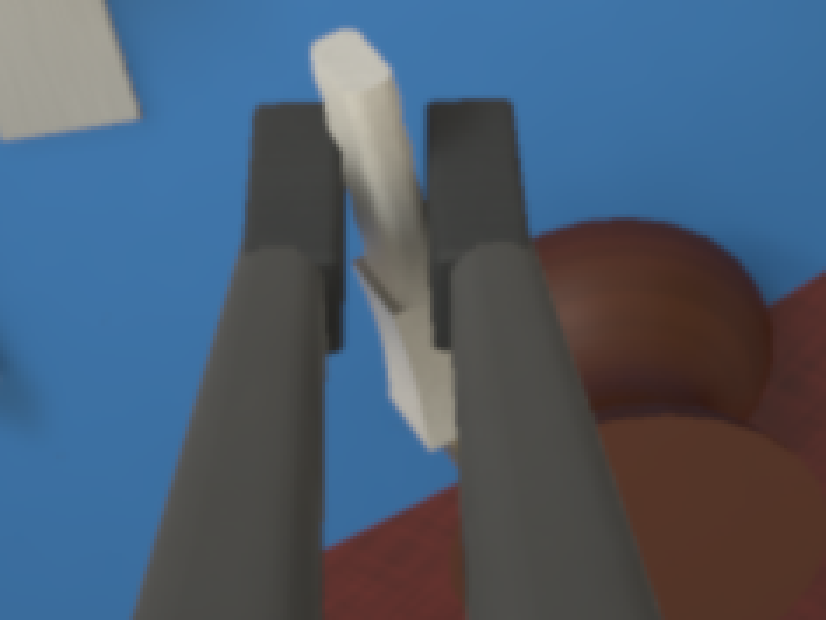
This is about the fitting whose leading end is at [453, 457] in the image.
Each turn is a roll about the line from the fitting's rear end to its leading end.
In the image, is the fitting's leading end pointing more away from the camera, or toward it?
Away
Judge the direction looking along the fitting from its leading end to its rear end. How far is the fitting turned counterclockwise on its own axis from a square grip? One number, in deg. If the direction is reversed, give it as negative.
-25.7
